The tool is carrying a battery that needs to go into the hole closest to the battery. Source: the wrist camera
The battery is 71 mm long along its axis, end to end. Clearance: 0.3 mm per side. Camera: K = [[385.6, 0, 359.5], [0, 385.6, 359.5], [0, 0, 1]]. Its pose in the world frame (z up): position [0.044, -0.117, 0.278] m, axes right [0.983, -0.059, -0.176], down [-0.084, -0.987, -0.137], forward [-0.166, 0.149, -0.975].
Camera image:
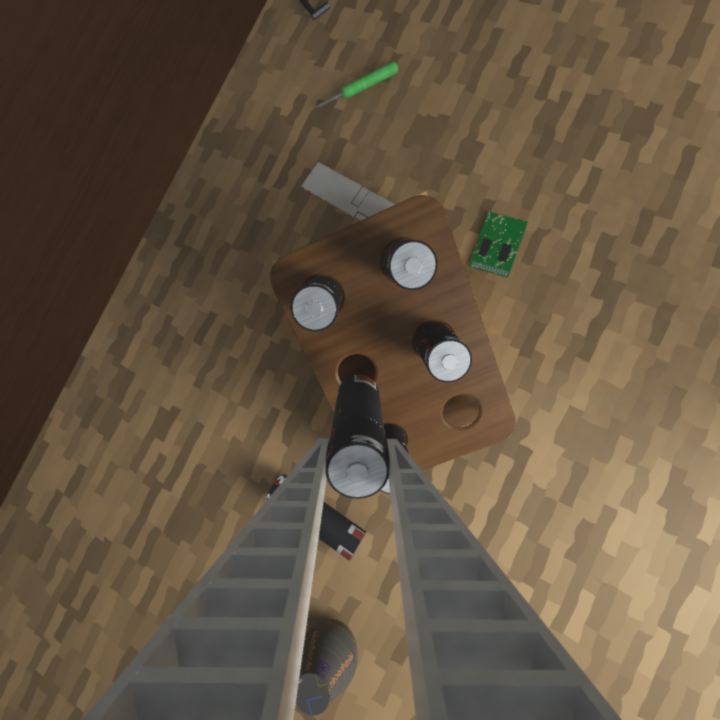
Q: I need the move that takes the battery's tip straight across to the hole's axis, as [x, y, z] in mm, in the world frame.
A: [-0.7, 2.1, 1.1]
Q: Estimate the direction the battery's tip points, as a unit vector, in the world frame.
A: [-0.14, 0.41, -0.90]
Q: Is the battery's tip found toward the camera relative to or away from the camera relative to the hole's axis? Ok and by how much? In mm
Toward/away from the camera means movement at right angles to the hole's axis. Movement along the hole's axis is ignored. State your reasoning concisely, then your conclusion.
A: Tip at x=358, y=394, hole at x=356, y=372
Gap along the axis ≈ 27.1 mm
Pushed straight in, it lands at x=358, y=376
Its miss has a component of 3.8 px away from the camera
Scale that way ≈ 1.67 px/mm
Offset = 3.8 / 1.67 = 2.3 mm
Answer: 2.3 mm away
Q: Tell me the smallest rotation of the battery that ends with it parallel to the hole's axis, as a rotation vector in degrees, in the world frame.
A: [1, 0, 0]
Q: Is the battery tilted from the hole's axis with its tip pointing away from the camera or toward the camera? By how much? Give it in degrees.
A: 1° away
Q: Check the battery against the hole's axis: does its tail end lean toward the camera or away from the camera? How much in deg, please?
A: 1° toward
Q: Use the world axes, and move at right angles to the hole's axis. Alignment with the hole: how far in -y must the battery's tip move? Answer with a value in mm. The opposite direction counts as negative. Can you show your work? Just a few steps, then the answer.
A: Move right ≈ -1.0 mm, along [0.98, -0.07, -0.18]
Move away from the camera ≈ -2.3 mm, along [-0.14, -0.90, -0.41]
y: -1.0 × -0.07 + -2.3 × -0.9 = 2.1 mm
Answer: -2.1
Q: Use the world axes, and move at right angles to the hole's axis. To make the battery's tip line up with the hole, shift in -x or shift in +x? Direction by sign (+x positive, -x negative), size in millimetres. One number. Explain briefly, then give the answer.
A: Move right ≈ -1.0 mm, along [0.98, -0.07, -0.18]
Move away from the camera ≈ -2.3 mm, along [-0.14, -0.90, -0.41]
x: -1.0 × 0.98 + -2.3 × -0.14 = -0.7 mm
Answer: -0.7
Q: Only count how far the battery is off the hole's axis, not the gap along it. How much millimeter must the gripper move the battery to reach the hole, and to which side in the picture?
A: 1.0 mm to the left
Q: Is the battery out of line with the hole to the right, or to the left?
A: right
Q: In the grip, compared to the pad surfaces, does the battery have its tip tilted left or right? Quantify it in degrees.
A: 0°
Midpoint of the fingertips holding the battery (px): x=357, y=449
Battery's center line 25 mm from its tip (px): x=358, y=415
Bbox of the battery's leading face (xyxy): [337, 374, 379, 413]
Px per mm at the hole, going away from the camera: 1.7
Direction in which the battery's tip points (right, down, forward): [0.00, -0.27, 0.96]
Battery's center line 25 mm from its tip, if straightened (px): x=358, y=416
